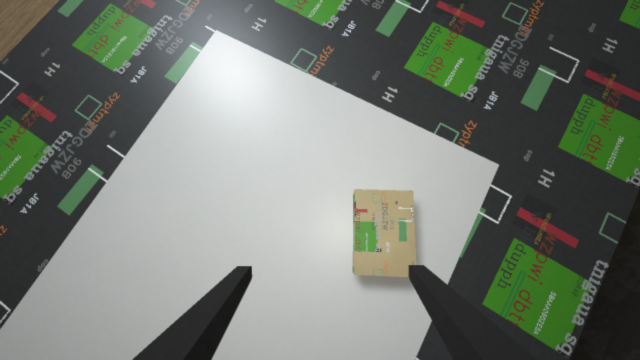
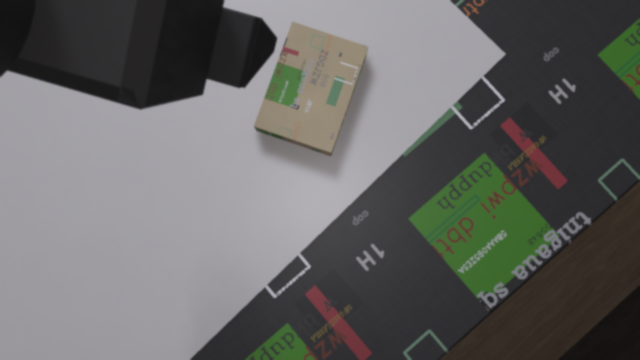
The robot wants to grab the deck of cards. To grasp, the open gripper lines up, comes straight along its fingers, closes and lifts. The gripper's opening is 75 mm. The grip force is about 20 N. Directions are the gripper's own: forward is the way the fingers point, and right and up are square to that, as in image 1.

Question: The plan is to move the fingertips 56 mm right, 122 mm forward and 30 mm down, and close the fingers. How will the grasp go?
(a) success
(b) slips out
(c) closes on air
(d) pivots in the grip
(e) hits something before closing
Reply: a

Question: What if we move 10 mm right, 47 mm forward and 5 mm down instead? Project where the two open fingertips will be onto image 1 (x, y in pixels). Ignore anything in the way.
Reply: [287, 241] and [399, 240]

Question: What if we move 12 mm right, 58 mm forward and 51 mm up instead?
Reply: [290, 158] and [400, 156]

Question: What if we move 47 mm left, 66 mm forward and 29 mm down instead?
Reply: [219, 262] and [316, 261]

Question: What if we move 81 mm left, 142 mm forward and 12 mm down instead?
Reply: [218, 214] and [287, 213]

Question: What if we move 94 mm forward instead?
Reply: [284, 215] and [372, 214]

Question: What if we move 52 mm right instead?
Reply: [359, 270] and [520, 269]

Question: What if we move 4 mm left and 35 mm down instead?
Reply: [248, 335] and [398, 335]

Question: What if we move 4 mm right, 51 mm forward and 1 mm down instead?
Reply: [280, 235] and [390, 234]
